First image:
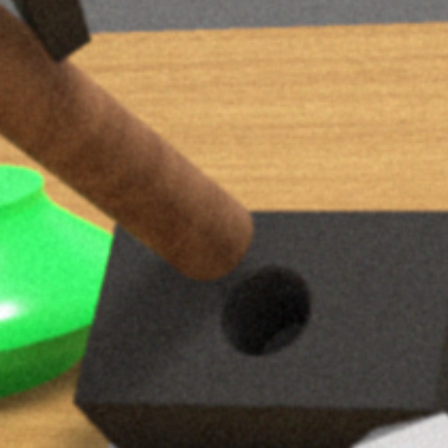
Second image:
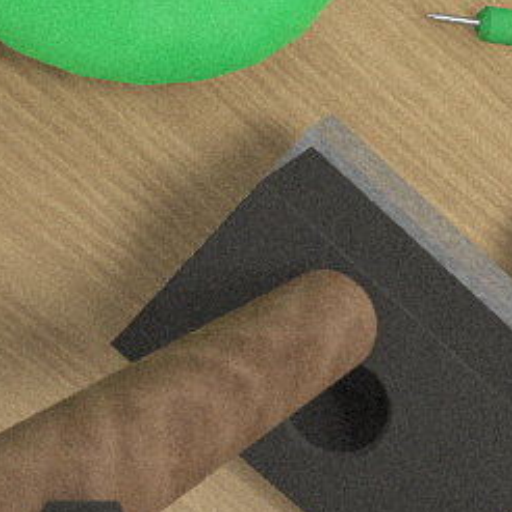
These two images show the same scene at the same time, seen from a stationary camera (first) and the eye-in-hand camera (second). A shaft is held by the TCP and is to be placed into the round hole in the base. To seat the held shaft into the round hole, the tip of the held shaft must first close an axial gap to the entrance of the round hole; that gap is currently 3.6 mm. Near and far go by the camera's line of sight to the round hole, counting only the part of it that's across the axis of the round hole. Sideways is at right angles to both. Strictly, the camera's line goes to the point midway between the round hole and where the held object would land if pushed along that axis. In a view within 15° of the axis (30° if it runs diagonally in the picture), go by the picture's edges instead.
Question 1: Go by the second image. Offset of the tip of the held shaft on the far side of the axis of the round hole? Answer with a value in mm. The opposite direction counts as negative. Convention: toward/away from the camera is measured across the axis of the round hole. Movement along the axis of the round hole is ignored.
-16.7
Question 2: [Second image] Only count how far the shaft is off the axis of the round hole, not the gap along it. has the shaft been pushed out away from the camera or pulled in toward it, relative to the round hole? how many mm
pulled in toward the camera, 16.7 mm
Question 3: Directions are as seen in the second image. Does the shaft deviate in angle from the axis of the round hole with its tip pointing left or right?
right
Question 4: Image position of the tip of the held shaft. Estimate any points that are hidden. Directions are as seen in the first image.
(215, 241)
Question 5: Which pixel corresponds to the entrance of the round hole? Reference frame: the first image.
(263, 311)
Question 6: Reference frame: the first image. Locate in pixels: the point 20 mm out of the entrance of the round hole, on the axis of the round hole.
(232, 269)
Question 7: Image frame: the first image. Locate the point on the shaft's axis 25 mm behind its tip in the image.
(155, 193)
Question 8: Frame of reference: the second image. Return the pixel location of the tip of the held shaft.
(330, 319)
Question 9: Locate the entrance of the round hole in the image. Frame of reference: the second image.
(335, 407)
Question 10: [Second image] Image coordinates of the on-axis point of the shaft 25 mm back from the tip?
(256, 365)
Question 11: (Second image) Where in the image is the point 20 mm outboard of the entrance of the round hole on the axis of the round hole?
(299, 459)
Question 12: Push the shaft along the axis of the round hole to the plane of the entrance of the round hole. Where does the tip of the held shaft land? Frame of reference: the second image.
(336, 312)
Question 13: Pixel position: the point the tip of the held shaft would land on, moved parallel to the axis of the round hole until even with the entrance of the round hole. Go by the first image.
(221, 248)
